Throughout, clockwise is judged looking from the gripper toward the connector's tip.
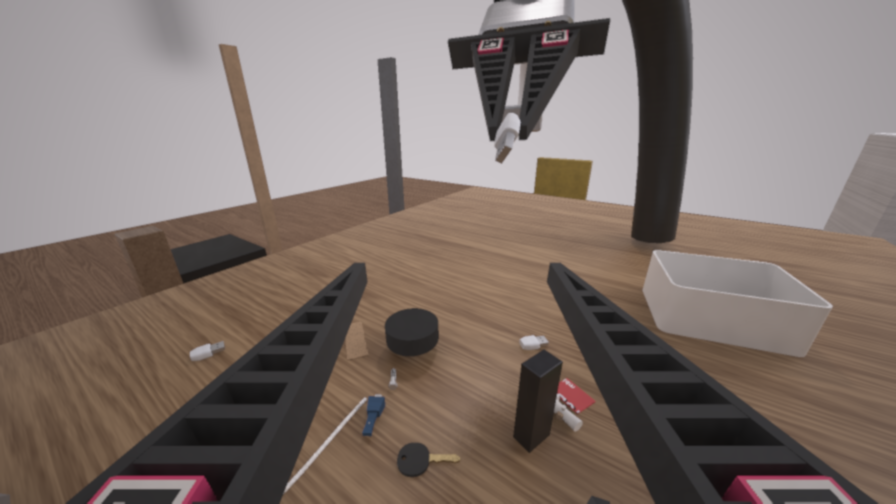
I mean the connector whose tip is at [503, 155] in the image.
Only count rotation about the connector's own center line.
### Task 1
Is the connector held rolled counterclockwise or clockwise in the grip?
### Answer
counterclockwise
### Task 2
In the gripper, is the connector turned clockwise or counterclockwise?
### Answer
counterclockwise
